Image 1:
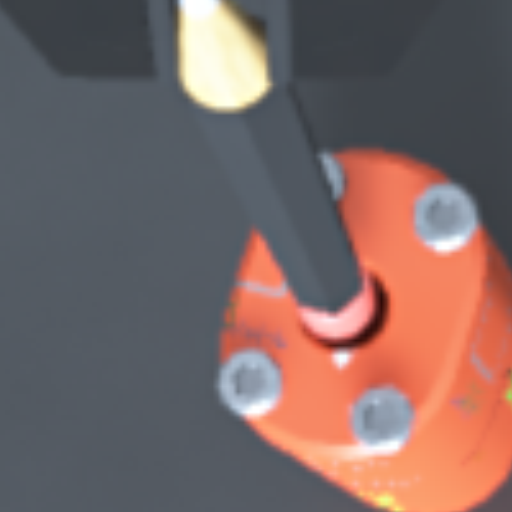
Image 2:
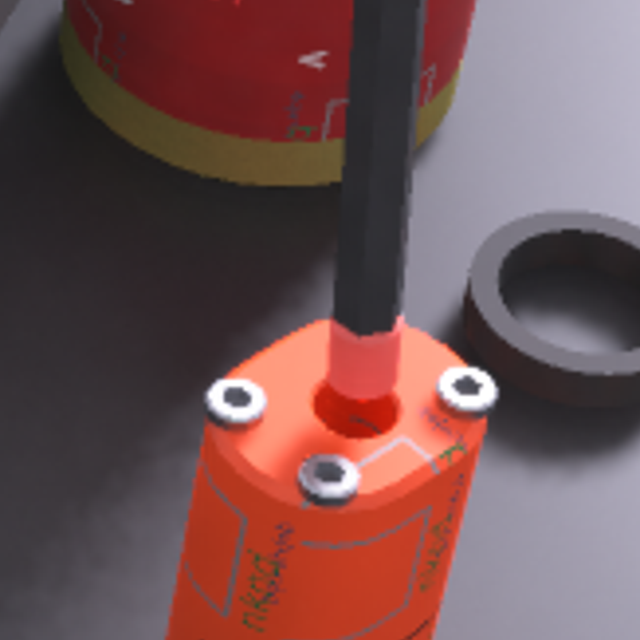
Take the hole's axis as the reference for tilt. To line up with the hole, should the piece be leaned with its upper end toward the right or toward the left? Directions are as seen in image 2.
Its upper end should be leaned toward the right.

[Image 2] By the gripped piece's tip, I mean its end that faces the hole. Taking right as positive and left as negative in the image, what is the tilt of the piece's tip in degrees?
6°

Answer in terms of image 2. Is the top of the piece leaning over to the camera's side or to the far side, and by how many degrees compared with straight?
To the far side, 2 degrees.

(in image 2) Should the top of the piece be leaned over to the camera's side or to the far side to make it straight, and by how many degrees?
To the camera's side, 2 degrees.

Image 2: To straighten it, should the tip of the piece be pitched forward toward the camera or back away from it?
The tip should be pitched back away from the camera.
